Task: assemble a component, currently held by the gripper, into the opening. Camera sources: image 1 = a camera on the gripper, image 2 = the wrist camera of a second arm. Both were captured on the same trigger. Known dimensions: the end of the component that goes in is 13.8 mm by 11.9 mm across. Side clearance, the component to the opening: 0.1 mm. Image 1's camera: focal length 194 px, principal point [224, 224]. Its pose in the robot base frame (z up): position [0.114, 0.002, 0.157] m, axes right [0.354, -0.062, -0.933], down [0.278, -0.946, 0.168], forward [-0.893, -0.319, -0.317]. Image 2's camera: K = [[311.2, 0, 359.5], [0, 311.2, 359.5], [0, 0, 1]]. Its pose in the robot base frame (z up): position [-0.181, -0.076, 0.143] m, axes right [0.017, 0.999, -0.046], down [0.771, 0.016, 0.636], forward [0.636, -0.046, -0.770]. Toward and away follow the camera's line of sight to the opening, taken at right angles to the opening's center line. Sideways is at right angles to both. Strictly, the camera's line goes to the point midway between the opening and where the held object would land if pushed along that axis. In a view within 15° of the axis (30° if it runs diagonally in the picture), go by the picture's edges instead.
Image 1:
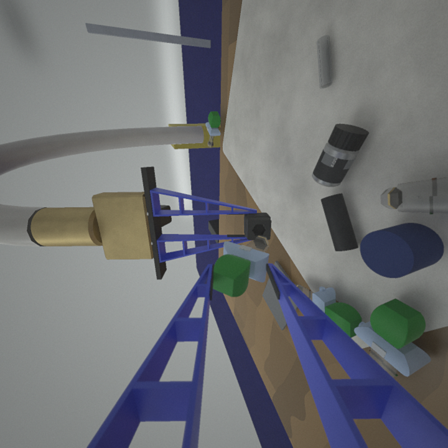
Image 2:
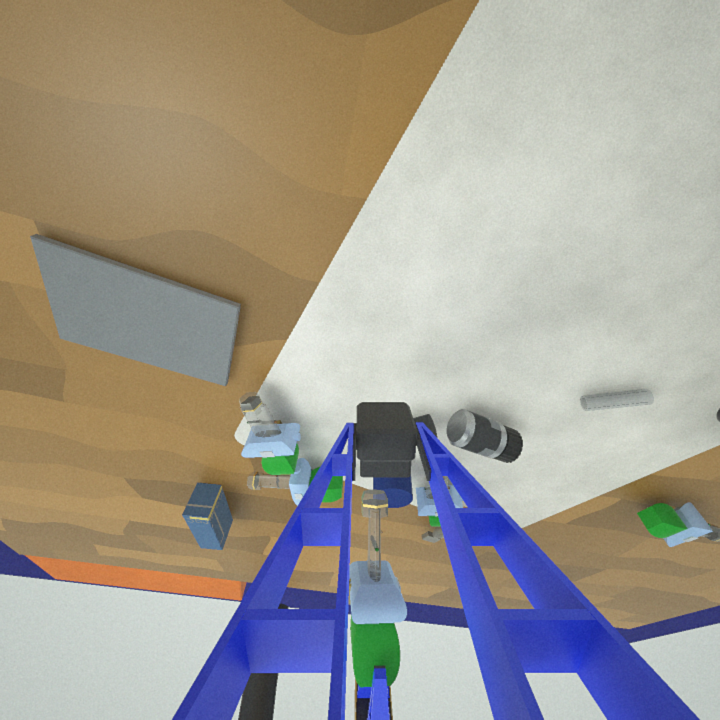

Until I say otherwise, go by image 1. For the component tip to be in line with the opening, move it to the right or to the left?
right

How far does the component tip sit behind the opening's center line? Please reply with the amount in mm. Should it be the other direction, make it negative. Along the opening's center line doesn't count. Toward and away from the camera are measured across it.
3.6

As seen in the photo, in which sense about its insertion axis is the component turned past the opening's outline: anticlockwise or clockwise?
clockwise

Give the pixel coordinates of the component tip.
[262, 240]

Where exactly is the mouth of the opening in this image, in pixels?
[259, 230]

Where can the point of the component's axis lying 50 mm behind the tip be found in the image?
[240, 265]

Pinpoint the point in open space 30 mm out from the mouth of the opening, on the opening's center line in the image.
[265, 241]

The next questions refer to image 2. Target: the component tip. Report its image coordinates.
[374, 491]

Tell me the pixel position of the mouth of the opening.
[383, 459]

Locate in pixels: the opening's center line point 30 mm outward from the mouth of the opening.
[382, 510]

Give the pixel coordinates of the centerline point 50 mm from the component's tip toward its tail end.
[373, 607]

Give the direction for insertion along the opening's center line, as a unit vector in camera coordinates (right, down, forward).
[0.00, -0.95, -0.33]

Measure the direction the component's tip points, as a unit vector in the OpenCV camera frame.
[0.02, -0.98, 0.19]

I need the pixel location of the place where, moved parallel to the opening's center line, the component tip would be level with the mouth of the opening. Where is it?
[375, 459]

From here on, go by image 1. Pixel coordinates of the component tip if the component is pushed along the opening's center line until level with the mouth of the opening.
[259, 233]

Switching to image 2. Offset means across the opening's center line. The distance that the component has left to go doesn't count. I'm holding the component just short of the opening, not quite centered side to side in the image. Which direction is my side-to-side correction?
Rightward.

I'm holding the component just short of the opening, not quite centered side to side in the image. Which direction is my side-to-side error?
Leftward.
